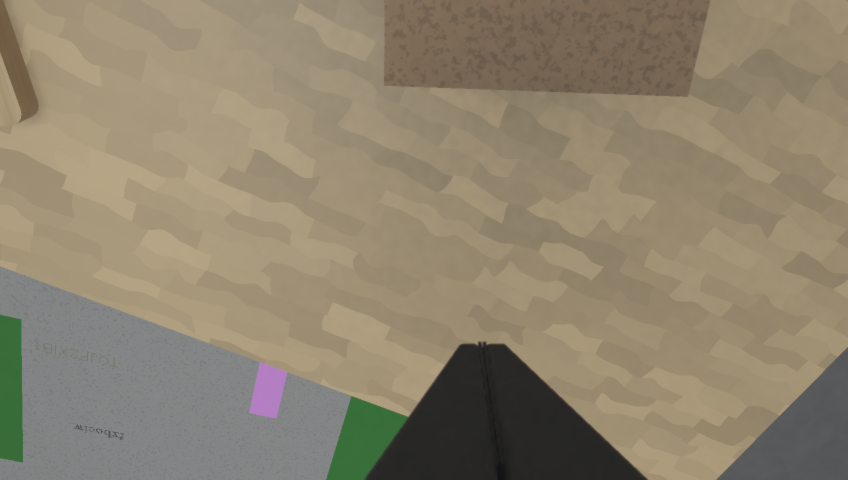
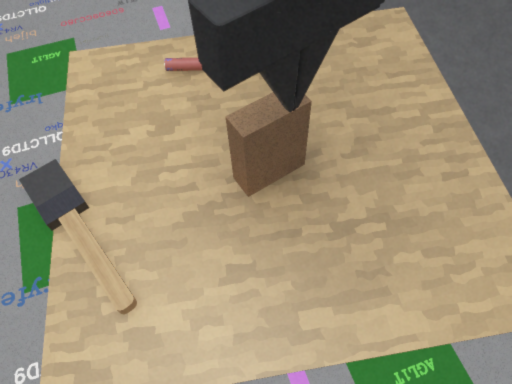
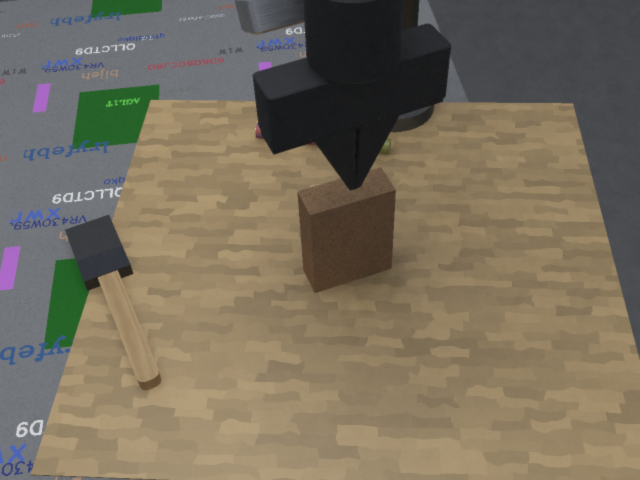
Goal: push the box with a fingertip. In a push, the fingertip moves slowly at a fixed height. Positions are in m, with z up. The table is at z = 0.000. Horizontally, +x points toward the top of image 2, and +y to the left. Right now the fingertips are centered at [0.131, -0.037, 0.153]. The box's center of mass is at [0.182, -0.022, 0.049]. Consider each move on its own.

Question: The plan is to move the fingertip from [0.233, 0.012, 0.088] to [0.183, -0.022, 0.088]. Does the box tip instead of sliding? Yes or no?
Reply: Yes

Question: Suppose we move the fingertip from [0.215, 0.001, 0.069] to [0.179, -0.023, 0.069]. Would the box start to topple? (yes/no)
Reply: yes

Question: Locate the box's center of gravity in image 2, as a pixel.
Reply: [269, 142]
